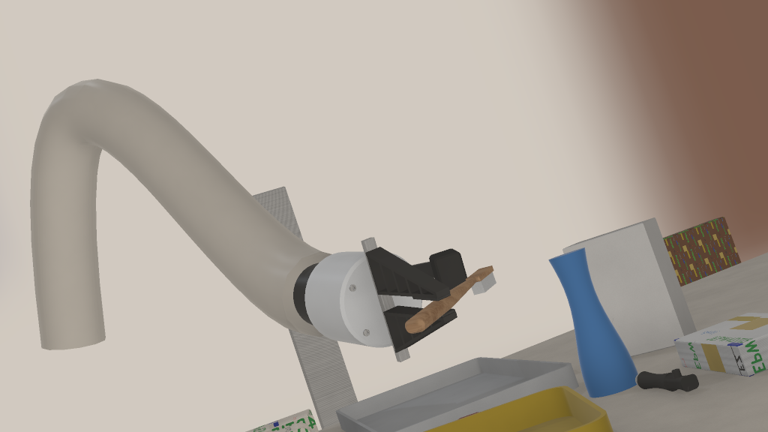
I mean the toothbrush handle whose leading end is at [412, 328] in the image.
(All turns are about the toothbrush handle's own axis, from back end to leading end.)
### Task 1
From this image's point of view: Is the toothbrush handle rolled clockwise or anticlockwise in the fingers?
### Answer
Anticlockwise

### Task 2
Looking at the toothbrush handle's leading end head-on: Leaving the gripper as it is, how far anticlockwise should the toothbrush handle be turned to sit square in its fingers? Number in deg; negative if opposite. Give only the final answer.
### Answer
-5
